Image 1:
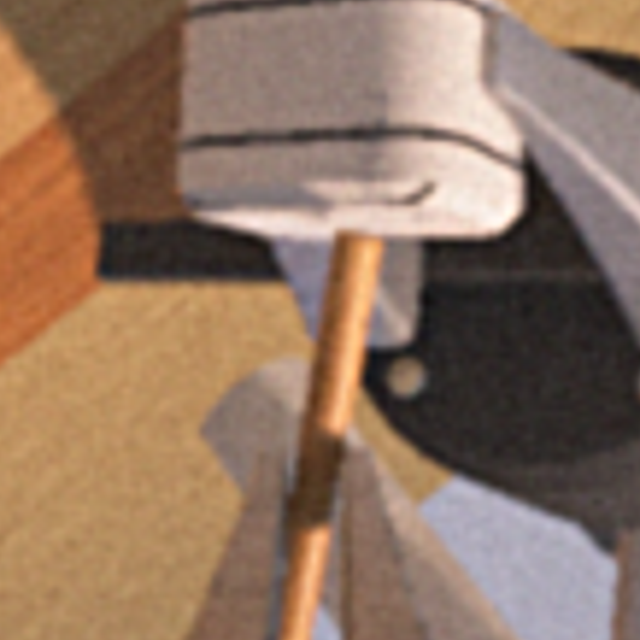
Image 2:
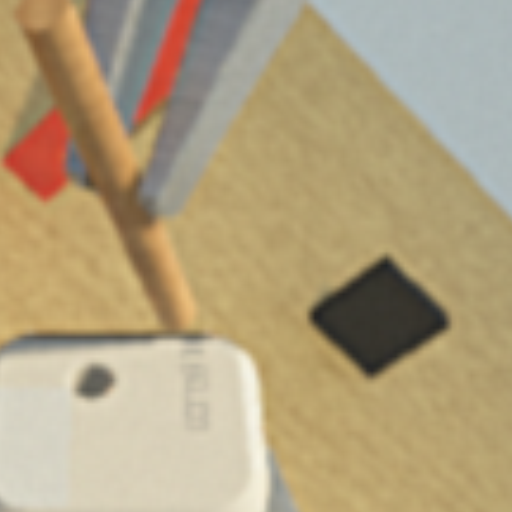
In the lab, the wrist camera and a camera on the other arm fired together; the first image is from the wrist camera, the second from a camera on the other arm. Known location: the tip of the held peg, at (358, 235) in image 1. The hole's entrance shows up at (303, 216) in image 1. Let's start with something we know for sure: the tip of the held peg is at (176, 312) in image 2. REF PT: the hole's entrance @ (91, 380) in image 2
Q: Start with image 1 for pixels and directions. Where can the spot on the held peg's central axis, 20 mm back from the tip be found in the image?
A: (320, 452)
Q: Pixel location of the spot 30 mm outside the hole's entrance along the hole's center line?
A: (290, 545)
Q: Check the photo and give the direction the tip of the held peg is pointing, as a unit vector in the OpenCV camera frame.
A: [0.17, -0.97, -0.16]
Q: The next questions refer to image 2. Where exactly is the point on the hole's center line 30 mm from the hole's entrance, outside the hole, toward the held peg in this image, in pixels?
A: (86, 148)
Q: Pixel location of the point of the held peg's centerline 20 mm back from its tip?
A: (129, 205)
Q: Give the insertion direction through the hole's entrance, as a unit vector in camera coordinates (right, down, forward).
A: [0.00, 0.72, 0.69]
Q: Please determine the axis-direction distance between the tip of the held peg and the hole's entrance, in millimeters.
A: 3
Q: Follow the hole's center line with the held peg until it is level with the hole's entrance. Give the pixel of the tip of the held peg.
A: (175, 330)
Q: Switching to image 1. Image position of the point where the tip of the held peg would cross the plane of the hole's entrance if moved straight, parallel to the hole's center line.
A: (359, 203)
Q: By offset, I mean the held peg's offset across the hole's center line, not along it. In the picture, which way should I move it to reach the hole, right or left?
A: left
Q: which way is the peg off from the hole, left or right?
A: right
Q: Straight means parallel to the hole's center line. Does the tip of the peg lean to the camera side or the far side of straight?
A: It leans to the camera side, by 18°.
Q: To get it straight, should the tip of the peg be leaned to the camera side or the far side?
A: Lean it 18° to the far side.
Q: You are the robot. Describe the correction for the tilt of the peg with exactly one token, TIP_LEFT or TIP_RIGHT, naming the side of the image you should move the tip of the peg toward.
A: TIP_LEFT
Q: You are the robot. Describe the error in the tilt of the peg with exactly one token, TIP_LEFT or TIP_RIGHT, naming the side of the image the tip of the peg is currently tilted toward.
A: TIP_RIGHT
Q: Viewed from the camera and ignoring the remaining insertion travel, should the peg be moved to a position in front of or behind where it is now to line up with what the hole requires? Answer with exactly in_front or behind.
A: behind
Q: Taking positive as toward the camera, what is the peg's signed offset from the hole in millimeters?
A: +10 mm
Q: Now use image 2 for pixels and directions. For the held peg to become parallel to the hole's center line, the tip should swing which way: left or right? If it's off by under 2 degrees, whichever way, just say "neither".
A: left
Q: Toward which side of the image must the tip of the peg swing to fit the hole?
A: Left
